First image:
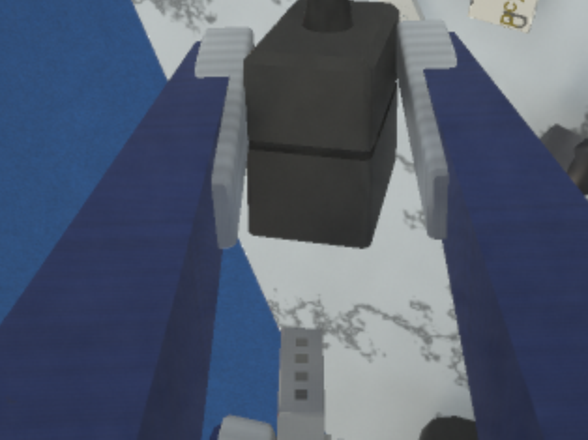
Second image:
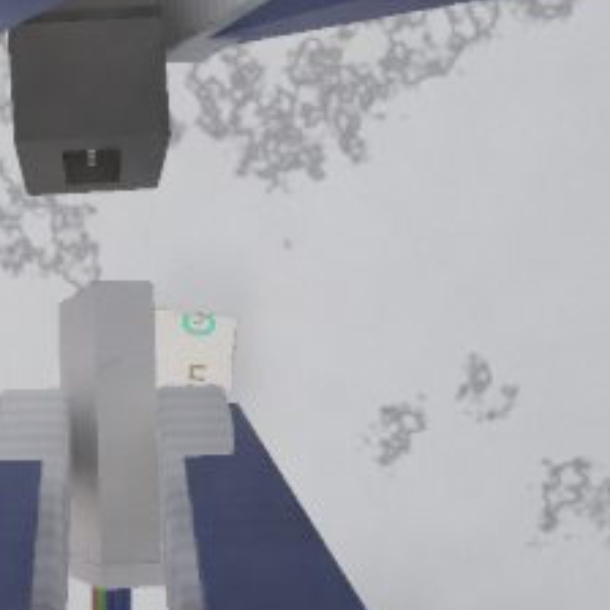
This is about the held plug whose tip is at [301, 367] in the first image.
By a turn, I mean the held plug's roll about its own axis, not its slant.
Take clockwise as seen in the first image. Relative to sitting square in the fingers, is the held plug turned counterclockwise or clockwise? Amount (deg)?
Counterclockwise, 14.8 degrees

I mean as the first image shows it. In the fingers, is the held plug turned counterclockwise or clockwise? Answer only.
Counterclockwise

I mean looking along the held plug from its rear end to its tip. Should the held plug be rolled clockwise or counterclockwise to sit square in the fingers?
Counterclockwise

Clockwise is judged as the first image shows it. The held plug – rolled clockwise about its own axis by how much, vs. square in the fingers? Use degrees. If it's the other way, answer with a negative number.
-14.8
